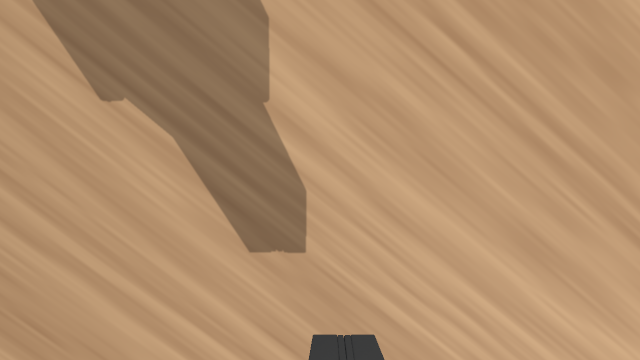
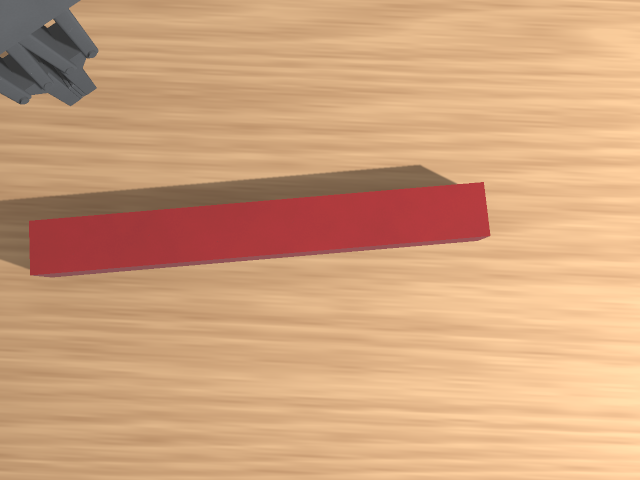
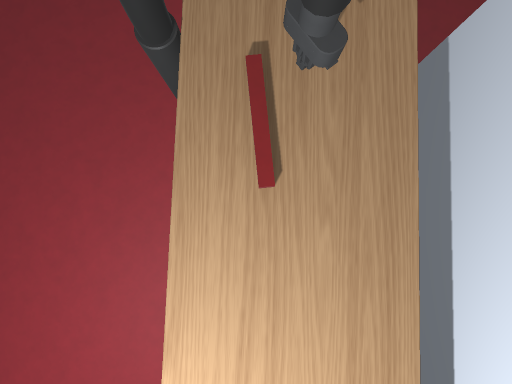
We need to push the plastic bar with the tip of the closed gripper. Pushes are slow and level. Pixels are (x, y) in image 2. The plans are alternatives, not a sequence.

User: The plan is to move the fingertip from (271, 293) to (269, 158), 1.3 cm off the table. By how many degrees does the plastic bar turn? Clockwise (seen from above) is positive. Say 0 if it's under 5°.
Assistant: -29

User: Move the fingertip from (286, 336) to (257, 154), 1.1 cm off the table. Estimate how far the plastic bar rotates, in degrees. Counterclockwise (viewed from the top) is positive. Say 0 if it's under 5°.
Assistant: 31

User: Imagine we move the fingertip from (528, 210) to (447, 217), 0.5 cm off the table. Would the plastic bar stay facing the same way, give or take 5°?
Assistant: Yes

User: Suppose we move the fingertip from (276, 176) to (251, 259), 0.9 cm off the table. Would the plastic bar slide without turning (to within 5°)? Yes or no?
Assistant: Yes

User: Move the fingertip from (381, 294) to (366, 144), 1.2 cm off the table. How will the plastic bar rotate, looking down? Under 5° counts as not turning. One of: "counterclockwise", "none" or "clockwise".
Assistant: counterclockwise

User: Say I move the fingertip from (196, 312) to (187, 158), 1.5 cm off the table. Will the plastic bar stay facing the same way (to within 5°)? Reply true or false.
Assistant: false

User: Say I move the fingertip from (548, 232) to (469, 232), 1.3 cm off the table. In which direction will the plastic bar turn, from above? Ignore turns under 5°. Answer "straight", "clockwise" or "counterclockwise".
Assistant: straight
